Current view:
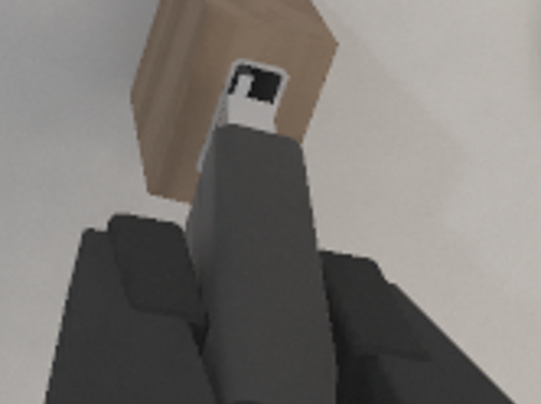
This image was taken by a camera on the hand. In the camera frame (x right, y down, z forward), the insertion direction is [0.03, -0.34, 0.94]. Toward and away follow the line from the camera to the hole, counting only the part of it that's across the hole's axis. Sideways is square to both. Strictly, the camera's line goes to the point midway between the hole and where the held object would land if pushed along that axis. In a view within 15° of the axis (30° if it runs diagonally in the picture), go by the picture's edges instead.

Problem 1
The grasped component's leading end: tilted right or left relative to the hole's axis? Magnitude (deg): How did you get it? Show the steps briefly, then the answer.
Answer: Leading end at (233, 151)
30 mm back along its center line: (241, 324)
If it were straight, that would be at (288, 313)
The difference has a component of 47.9 px left
At about 13.09 px/mm, that's 47.9 / 13.09 = 3.7 mm
Its tail end leans asin(3.7 / 30) = 7° that way, so its leading end points right
Answer: 7° right
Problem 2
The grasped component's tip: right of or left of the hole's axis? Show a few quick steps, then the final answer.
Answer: Leading end at (233, 151), hole at (241, 122)
Gap along the axis ≈ 8.6 mm
Pushed straight in, it lands at (221, 117)
Its miss has a component of 17.1 px left
Scale that way ≈ 9.74 px/mm
Offset = 17.1 / 9.74 = 1.8 mm
Answer: Left
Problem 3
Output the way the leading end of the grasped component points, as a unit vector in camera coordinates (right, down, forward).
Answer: [0.14, -0.37, 0.92]
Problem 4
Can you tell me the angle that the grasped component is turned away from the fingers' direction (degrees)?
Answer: 9
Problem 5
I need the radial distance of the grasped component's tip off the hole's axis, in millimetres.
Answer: 2.2
